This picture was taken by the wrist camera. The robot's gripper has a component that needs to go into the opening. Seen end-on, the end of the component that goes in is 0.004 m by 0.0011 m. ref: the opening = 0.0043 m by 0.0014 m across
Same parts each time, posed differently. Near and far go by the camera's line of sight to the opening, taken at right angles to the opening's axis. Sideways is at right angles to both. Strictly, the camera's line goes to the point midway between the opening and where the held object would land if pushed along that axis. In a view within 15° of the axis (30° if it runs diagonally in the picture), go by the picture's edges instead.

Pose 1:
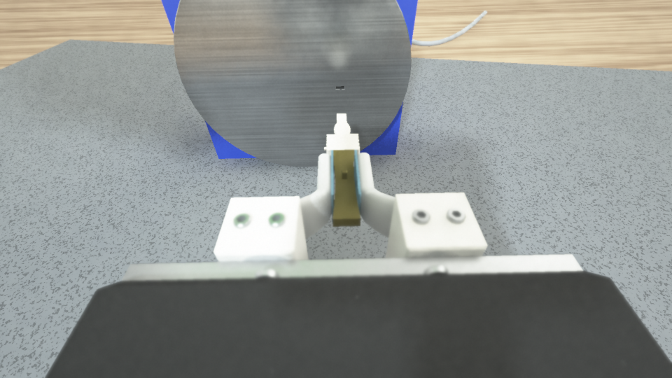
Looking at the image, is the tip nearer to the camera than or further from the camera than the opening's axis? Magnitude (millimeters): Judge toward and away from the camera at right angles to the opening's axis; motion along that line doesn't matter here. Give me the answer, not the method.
0.0 mm

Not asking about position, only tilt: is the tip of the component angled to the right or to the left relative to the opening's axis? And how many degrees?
0 deg

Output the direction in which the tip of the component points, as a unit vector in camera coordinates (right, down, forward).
[-0.01, -0.70, 0.72]

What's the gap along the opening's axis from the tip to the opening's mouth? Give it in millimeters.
25.3 mm

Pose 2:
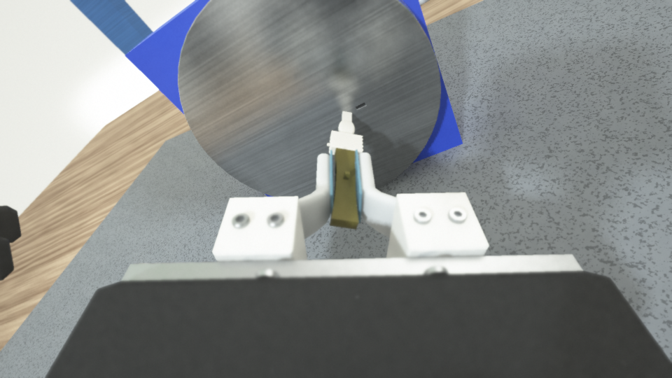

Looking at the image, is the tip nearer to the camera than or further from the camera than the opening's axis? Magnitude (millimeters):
further, 2.3 mm

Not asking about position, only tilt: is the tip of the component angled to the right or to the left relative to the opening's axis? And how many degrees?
right, 3 deg

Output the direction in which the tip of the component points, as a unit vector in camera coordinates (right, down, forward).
[0.04, -0.71, 0.70]

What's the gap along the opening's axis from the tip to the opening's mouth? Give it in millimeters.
0.2 mm

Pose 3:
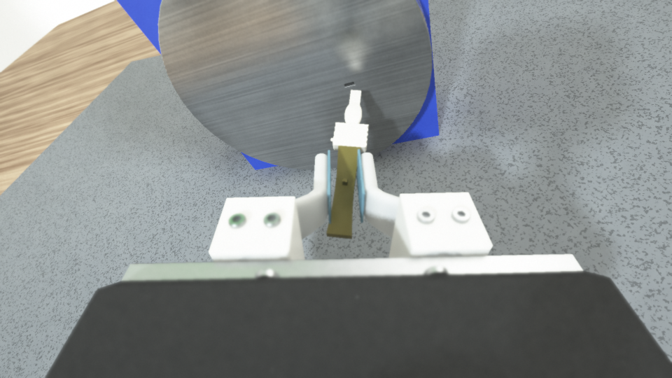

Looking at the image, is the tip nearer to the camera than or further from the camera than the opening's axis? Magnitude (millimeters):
nearer, 1.8 mm

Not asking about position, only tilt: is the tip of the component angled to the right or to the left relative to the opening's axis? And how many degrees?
right, 4 deg

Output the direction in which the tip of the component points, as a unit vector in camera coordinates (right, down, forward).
[0.12, -0.90, 0.43]

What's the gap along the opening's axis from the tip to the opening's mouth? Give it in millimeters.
7.0 mm

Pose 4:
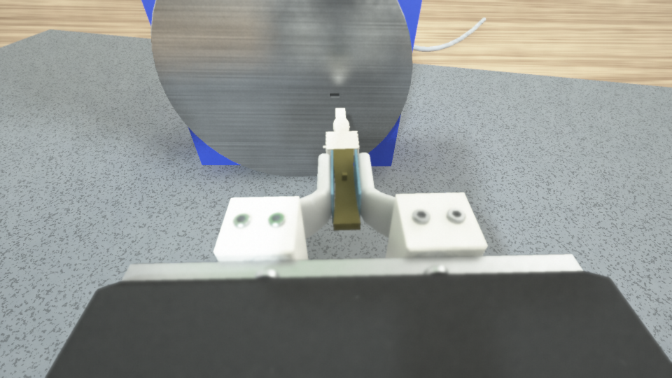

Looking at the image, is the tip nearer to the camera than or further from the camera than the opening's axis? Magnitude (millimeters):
further, 0.3 mm

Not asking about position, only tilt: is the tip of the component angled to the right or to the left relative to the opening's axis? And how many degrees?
0 deg

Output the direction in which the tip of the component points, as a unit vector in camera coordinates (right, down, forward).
[-0.02, -0.75, 0.66]

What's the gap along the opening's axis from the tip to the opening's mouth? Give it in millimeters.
12.1 mm

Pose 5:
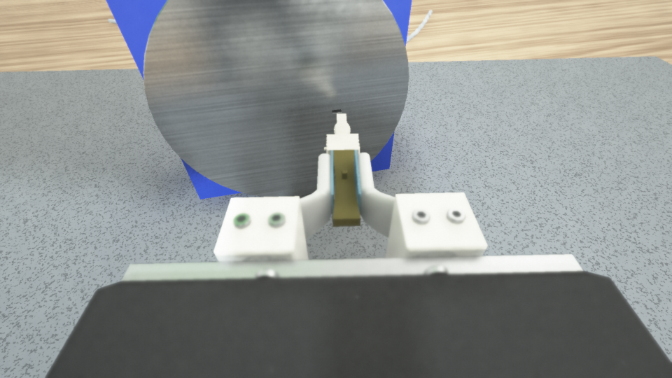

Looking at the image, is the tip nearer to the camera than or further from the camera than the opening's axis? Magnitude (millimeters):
nearer, 2.7 mm

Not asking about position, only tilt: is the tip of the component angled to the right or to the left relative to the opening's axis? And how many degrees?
right, 11 deg

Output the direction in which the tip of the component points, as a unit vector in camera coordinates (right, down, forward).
[-0.01, -0.70, 0.72]

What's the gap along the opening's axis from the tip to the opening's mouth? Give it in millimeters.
8.3 mm

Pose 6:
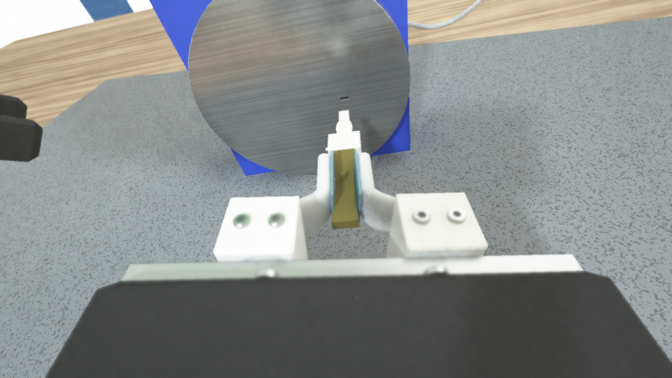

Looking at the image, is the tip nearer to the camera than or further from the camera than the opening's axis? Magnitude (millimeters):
nearer, 9.7 mm

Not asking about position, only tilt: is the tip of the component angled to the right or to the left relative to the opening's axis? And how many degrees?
right, 2 deg

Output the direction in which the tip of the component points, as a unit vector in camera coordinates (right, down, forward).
[0.01, -0.72, 0.69]

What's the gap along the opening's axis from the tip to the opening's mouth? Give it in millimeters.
28.3 mm

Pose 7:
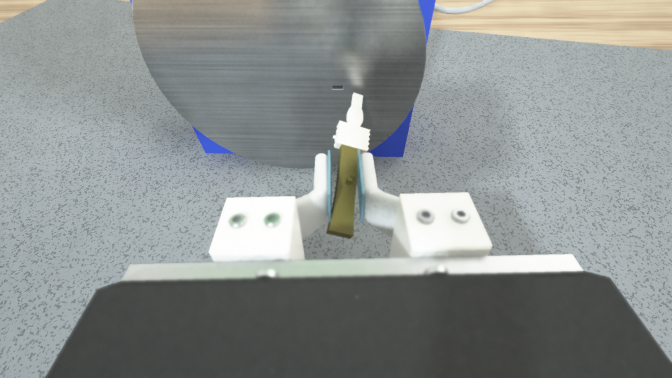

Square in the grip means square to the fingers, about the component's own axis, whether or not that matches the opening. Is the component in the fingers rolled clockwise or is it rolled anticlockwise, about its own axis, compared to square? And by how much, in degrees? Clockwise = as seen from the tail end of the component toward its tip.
clockwise, 17 deg

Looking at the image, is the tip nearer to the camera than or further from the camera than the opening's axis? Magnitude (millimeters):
further, 1.3 mm

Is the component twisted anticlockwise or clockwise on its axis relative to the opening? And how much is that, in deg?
clockwise, 19 deg

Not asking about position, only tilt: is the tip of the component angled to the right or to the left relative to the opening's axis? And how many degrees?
right, 4 deg

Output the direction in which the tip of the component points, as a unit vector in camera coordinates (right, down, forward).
[0.13, -0.87, 0.48]

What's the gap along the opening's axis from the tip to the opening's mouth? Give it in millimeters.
2.8 mm

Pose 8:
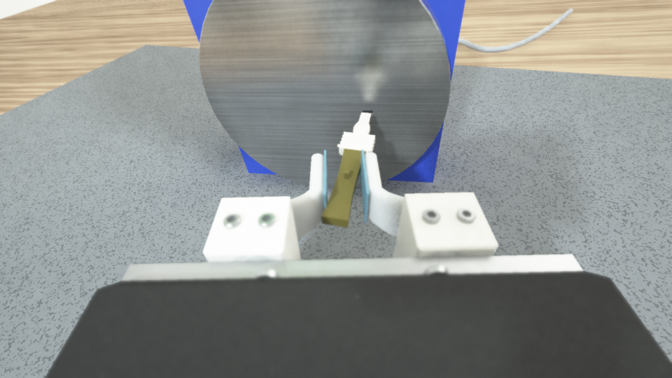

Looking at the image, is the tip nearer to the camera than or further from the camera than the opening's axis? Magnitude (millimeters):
nearer, 2.1 mm

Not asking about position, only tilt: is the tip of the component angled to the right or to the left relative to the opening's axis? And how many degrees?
right, 3 deg

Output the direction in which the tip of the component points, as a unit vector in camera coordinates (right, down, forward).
[0.22, -0.69, 0.69]

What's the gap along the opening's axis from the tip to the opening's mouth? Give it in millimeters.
5.2 mm
